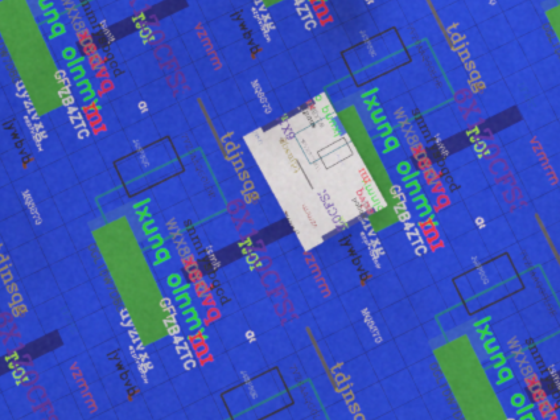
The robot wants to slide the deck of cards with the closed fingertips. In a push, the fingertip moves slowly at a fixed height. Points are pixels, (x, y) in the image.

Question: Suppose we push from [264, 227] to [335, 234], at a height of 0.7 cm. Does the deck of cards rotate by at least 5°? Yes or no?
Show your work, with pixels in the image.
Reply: In the image, it goes mostly right.
The center of mass is at [316, 171].
The push's line passes below the center of mass.
Pushing right, below the center of mass, turns it counterclockwise.
Answer: Yes
